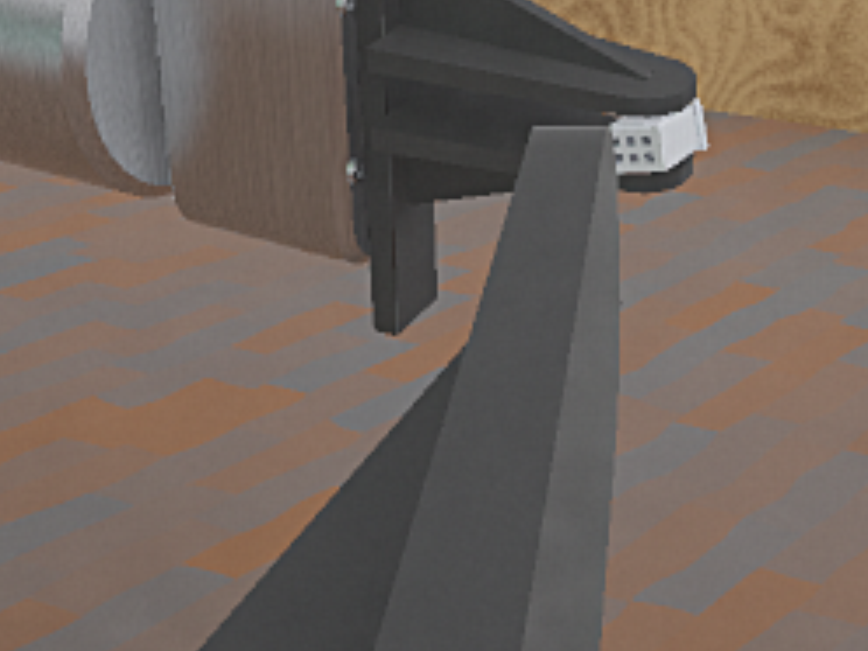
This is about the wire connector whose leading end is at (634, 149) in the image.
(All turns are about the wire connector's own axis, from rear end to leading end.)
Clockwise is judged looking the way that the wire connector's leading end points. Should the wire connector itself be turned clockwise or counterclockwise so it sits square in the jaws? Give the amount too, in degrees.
counterclockwise, 16°

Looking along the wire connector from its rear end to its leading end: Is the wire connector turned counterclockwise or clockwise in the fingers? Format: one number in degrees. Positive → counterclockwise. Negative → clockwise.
-16

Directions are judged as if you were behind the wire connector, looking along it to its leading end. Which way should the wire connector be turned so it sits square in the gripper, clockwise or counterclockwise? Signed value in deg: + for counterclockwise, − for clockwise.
16
